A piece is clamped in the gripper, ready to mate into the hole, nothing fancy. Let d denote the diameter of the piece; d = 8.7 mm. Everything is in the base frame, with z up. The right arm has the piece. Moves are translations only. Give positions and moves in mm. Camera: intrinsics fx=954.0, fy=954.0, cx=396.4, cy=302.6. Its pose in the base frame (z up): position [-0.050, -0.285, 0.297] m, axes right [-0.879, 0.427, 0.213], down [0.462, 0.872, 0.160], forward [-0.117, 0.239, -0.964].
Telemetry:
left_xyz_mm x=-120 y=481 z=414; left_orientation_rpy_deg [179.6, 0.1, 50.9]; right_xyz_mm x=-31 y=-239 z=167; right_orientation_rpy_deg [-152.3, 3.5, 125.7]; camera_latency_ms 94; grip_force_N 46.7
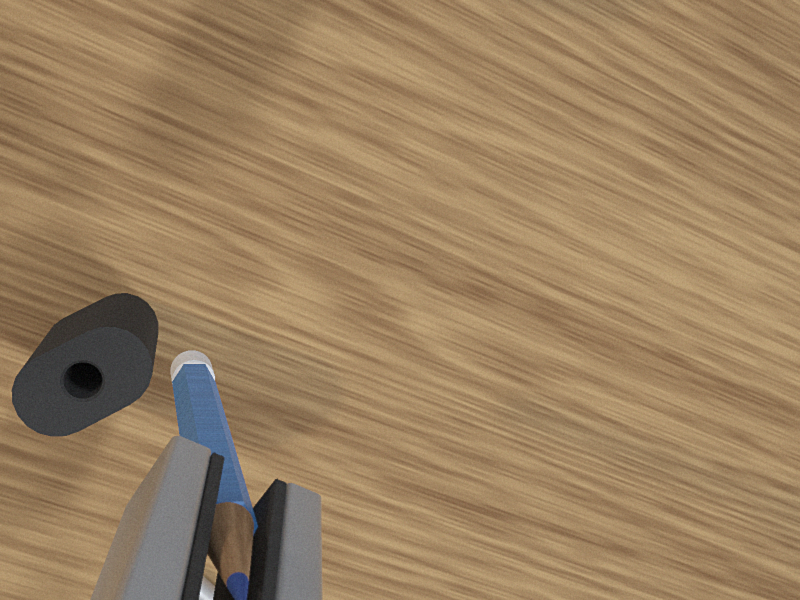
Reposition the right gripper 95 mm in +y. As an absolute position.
x=-31 y=-144 z=167
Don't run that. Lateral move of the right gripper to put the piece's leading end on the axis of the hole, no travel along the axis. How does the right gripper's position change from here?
x=28 y=-2 z=0
